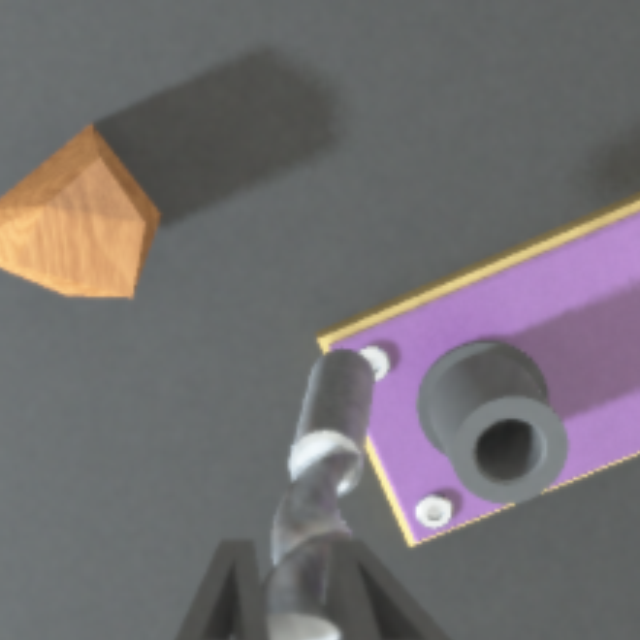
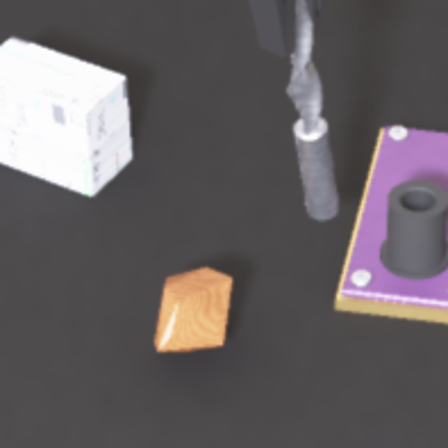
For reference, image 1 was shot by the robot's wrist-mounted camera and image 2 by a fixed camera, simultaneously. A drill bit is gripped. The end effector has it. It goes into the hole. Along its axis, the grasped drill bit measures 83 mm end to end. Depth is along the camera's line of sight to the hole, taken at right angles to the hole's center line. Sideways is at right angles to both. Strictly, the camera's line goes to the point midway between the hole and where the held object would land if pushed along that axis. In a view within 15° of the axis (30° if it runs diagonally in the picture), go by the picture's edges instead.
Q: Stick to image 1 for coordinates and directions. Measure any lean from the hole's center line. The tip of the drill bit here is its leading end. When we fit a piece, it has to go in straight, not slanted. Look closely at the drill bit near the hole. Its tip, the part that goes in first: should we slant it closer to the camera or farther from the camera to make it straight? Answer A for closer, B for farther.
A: A

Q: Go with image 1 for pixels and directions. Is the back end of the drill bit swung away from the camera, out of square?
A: No

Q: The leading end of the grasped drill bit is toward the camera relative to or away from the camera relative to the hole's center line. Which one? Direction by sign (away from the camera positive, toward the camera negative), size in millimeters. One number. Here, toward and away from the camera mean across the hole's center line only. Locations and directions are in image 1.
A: -27.1

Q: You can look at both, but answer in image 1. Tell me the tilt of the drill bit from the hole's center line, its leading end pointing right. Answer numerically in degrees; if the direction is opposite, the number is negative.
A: 9
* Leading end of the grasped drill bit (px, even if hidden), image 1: x=343, y=376
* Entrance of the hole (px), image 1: x=510, y=451
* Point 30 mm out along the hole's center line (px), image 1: x=555, y=529
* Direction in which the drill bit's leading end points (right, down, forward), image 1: [0.18, -0.35, 0.92]
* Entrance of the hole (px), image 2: x=418, y=199
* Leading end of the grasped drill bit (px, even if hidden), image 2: x=323, y=210
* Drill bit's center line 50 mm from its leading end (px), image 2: x=305, y=93
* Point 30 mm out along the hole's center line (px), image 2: x=421, y=122
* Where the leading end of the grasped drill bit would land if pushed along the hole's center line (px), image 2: x=323, y=229
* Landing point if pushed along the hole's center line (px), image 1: x=337, y=360
